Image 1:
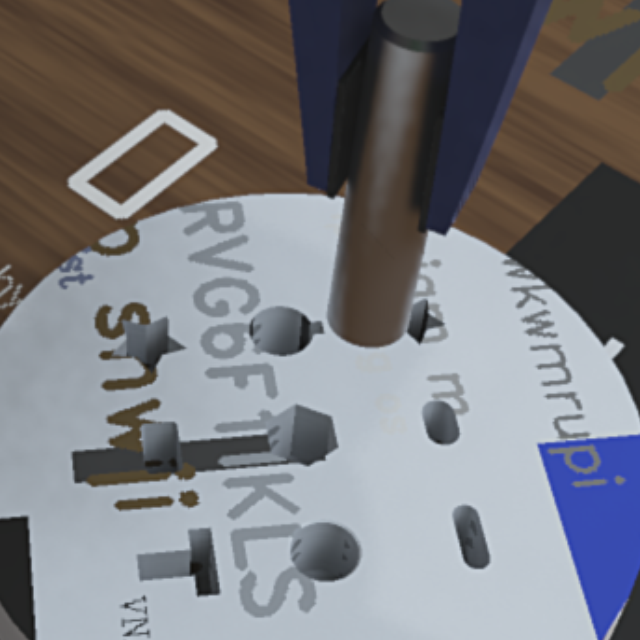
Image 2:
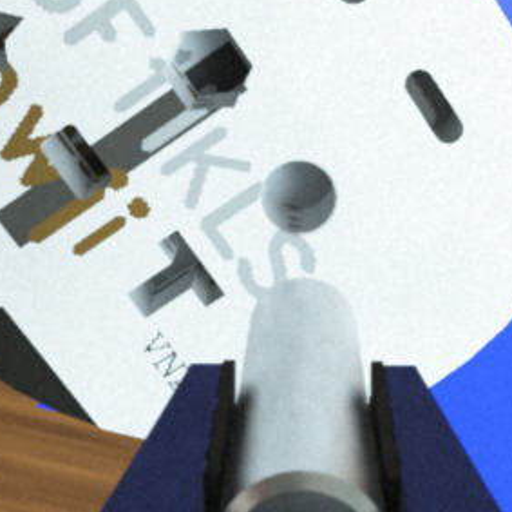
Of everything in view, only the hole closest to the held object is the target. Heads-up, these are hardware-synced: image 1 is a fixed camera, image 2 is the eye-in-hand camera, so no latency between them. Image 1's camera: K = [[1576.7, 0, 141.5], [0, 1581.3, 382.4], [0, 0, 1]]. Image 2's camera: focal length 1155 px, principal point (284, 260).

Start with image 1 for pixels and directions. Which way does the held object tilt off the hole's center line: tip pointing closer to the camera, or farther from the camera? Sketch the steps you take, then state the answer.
If it were straight, the held object would be seen about 40° from end-on
It's seen about 44° from end-on
Its tail end leans 44 - 40 = 4° farther from the camera, so its tip points closer to the camera
Answer: closer
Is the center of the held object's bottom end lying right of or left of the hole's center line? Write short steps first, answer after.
Tip at (366, 322), hole at (324, 550)
Gap along the axis ≈ 57.6 mm
Pushed straight in, it lands at (331, 548)
Its miss has a component of 6.9 px right
Scale that way ≈ 6.17 px/mm
Offset = 6.9 / 6.17 = 1.1 mm
Answer: right
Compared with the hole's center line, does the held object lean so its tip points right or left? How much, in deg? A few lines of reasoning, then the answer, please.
Tip at (366, 322)
30 mm back along its center line: (398, 151)
If it were straight, that would be at (391, 160)
The difference has a component of 5.4 px right
At about 8.42 px/mm, that's 5.4 / 8.42 = 0.6 mm
Its tail end leans asin(0.6 / 30) = 1° that way, so its tip points left
Answer: 1° left
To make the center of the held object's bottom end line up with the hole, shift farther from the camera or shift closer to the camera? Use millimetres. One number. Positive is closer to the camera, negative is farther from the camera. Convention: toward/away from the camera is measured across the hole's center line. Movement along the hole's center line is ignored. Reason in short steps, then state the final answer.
Image 1: tip at (366, 322), hole at (324, 550)
Image 2: tip at (302, 327), hole at (297, 198)
Let g be the gap along the axis, d the offset away from image 1's camera, and s the offset to the right in image 1
s ≈ 1.1 mm
In image 1 it looks 31.0 mm out along the axis: 0.53 g + 0.85 d = 31.0
In image 2 it looks 13.2 mm out along the axis: 0.24 g - 0.92 d - 0.32 s = 13.2
Solving: g = 57.9 mm, d = 0.4 mm
Answer: 0.4
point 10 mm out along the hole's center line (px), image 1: (329, 516)
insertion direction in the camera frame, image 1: [0.01, 0.61, 0.79]
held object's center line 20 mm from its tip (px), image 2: (302, 394)
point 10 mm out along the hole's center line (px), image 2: (297, 215)
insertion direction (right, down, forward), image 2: [0.02, -0.30, 0.96]
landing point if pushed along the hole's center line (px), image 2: (304, 192)
